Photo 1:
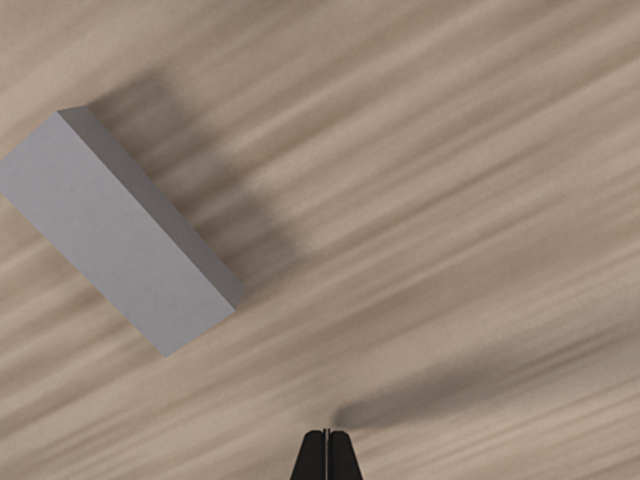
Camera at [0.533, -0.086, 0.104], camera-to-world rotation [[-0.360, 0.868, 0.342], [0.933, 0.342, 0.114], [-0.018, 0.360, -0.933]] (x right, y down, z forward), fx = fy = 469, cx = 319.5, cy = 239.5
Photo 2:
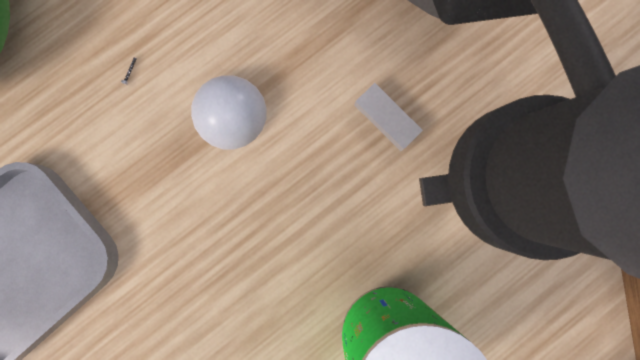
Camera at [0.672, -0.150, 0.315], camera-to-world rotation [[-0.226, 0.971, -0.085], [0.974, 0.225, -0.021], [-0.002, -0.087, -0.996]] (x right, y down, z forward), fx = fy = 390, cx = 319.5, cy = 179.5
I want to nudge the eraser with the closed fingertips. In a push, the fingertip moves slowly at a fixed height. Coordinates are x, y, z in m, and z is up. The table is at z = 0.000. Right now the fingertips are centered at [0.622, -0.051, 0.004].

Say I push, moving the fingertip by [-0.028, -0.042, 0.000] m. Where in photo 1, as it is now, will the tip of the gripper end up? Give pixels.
[208, 303]

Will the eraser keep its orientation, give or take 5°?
Yes

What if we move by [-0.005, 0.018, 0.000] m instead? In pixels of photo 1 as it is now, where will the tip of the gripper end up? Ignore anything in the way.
[395, 446]
